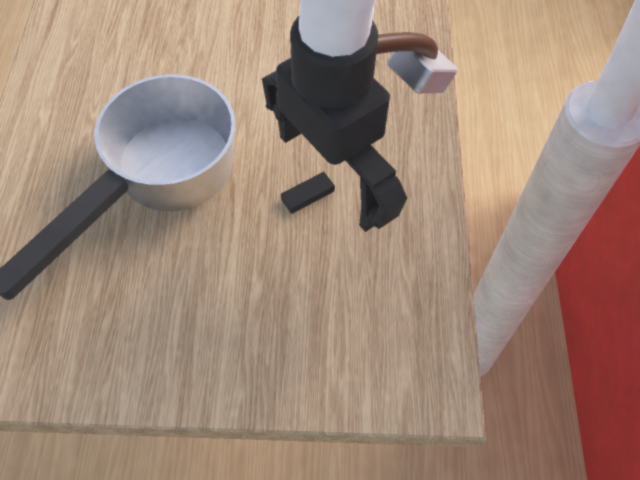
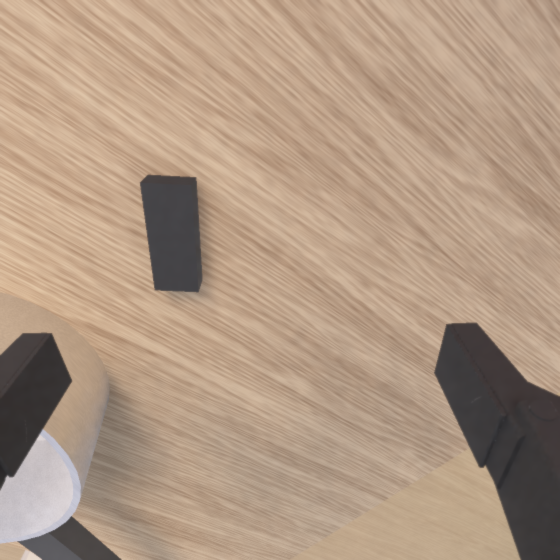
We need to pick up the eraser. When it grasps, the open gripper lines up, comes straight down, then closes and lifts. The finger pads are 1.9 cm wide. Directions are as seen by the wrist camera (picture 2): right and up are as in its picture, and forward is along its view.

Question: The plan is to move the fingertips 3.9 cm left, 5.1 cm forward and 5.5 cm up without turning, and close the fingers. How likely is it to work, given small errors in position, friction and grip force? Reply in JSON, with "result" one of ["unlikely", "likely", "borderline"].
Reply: {"result": "likely"}

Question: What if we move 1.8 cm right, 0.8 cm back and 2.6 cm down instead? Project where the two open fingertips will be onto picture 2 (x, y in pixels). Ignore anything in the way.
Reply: (114, 462) and (521, 453)

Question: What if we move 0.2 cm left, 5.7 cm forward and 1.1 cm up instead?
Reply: (132, 306) and (381, 300)

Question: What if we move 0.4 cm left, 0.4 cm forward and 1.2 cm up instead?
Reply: (59, 316) and (421, 307)

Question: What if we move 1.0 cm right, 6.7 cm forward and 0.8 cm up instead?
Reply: (166, 311) and (401, 305)

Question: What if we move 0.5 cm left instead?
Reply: (45, 357) and (421, 349)

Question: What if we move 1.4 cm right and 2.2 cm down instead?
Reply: (112, 433) and (489, 425)
